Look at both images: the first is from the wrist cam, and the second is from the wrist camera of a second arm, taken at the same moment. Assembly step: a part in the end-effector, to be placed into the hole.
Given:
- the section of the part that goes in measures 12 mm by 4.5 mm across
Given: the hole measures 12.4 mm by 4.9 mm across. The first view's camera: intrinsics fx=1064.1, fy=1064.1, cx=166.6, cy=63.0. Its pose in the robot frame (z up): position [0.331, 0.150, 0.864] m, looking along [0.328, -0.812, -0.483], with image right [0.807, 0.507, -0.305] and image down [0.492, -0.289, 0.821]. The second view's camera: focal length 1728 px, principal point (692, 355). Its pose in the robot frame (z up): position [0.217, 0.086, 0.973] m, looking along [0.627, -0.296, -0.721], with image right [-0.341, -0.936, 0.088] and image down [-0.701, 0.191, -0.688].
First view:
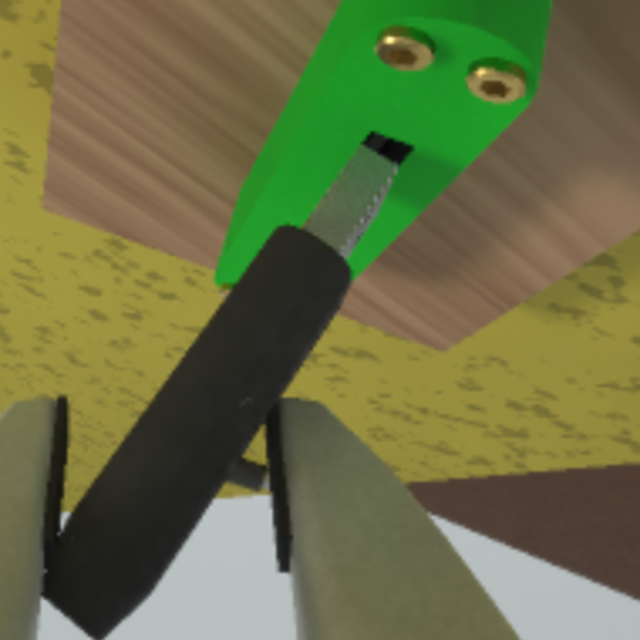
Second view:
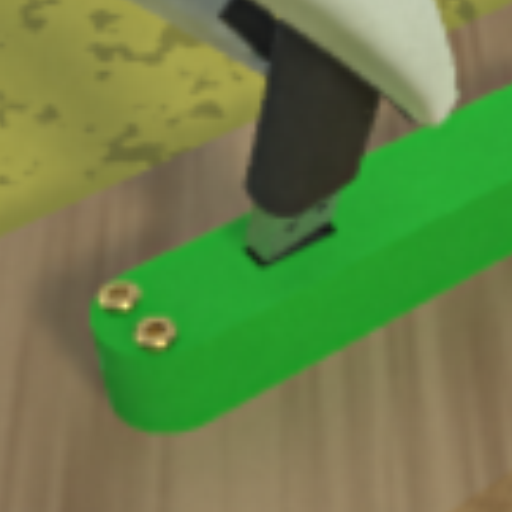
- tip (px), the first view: (370, 177)
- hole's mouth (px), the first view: (374, 161)
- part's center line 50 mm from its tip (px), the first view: (78, 602)
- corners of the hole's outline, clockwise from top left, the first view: (370, 130), (415, 146), (378, 190), (337, 175)
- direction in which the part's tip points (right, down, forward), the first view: [0.59, -0.70, 0.41]
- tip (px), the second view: (289, 229)
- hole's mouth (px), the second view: (290, 240)
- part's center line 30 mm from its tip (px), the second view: (324, 90)
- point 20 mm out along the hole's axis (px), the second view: (277, 124)
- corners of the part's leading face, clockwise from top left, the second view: (243, 240), (310, 196), (333, 218), (266, 263)
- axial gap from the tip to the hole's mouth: 2.0 mm
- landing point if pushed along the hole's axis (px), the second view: (290, 240)
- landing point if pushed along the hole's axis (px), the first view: (374, 161)
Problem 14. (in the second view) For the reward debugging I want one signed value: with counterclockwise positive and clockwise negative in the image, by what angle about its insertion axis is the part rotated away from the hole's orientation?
8.1°
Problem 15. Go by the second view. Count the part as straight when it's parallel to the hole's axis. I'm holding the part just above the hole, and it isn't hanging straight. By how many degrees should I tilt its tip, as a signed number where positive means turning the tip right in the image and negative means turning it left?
11.4°
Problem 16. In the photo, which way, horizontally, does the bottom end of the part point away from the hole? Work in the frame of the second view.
Left
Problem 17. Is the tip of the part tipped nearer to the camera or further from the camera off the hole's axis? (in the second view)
further
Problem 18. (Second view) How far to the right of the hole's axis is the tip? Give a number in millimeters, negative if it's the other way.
0.0
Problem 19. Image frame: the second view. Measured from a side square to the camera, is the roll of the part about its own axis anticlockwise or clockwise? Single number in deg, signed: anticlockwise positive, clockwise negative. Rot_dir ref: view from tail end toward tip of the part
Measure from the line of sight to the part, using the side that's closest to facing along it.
-35.8
